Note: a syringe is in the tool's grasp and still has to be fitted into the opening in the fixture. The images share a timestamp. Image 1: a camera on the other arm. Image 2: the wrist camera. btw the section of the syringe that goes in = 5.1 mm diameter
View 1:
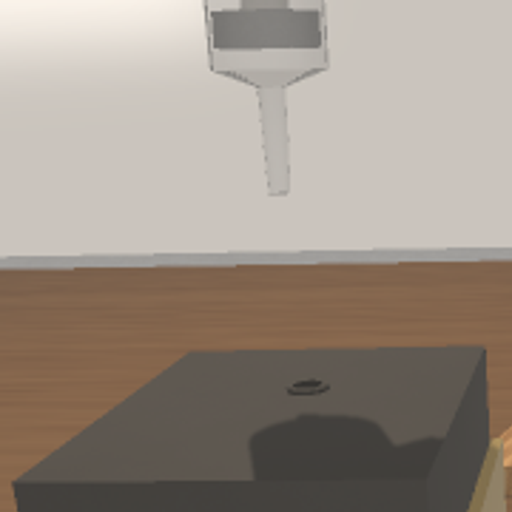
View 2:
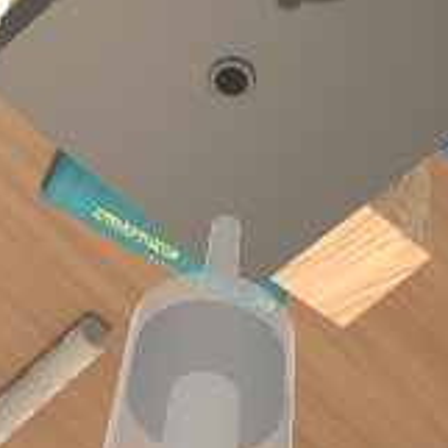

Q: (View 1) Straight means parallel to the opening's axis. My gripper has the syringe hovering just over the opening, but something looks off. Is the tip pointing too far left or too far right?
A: Too far left.
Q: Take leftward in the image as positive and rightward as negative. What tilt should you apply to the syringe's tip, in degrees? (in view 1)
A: -2°
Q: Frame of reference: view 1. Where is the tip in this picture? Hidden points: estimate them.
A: (279, 193)
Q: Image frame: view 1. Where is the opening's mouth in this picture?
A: (307, 384)
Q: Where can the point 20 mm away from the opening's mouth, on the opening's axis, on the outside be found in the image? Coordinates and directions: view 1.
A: (296, 284)
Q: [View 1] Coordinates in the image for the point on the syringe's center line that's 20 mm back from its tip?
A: (270, 80)
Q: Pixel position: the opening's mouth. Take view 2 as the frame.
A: (231, 81)
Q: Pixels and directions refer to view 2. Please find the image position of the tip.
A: (226, 226)
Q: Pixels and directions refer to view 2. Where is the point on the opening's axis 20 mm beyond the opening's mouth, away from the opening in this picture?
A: (226, 149)
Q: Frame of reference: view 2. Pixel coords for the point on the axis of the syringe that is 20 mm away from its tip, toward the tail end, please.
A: (213, 328)
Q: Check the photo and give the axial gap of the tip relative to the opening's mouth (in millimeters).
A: 37
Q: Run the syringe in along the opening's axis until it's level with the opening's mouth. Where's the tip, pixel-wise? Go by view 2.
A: (235, 88)
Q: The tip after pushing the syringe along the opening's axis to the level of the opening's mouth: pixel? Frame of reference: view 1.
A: (300, 383)
